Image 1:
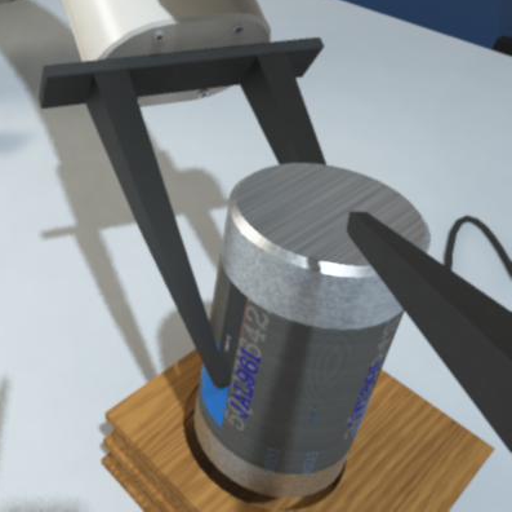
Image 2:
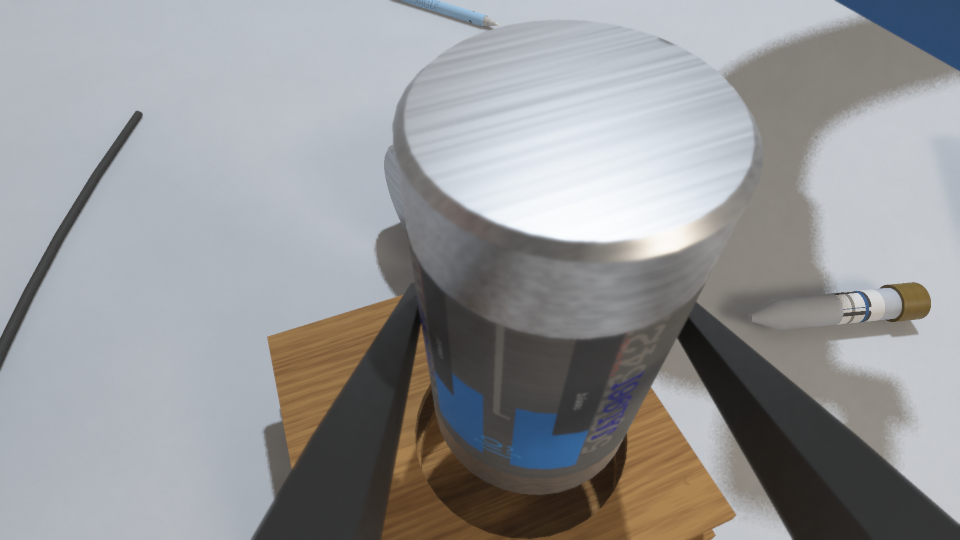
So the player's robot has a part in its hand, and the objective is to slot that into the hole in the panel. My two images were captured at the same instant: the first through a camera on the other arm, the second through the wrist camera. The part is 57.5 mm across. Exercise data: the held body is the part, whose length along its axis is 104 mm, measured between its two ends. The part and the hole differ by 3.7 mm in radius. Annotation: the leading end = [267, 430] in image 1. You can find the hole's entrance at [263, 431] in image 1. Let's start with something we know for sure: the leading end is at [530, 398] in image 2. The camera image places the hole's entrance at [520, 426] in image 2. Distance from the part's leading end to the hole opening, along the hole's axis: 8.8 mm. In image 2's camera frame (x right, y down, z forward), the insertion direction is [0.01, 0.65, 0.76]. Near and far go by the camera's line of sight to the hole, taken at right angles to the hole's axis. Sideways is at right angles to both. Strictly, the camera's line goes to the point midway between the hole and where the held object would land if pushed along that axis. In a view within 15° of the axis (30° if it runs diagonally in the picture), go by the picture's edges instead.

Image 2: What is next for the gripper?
Swing the part's top 3° further from the camera, pivoting on its leading end. Move the part 5.3 mm nearer to the camera. Then guide it straight in.
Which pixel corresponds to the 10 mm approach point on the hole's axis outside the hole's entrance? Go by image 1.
[268, 416]
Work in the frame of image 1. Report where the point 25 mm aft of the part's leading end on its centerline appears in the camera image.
[279, 387]
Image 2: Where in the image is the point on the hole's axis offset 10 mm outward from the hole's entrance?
[522, 411]
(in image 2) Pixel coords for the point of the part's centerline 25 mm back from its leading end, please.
[536, 358]
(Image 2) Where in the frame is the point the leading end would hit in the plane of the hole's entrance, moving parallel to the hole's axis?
[528, 412]
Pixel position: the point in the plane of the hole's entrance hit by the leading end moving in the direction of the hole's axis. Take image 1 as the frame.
[263, 443]
